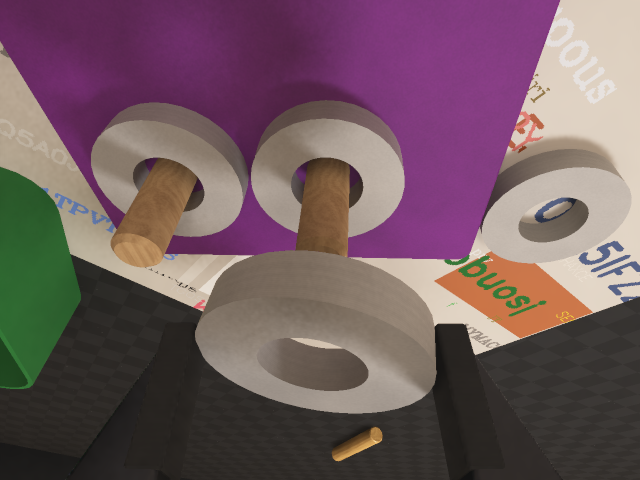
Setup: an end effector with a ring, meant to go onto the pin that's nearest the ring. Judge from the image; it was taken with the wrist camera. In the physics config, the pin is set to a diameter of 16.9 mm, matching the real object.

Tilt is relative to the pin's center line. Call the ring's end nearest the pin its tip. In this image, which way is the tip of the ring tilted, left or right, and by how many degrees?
Right, 6 degrees
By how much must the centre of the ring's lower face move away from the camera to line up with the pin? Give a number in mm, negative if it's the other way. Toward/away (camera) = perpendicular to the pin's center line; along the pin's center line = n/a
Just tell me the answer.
6
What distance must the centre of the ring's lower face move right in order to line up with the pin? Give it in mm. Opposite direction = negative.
-1
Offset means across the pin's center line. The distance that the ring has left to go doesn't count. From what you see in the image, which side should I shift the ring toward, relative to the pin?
The left
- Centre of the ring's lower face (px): [320, 322]
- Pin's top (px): [320, 259]
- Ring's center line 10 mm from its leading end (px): [313, 358]
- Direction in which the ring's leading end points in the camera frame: [0.16, -0.73, 0.67]
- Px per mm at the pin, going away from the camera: 2.0
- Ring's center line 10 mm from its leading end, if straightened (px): [317, 358]
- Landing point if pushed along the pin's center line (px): [325, 247]
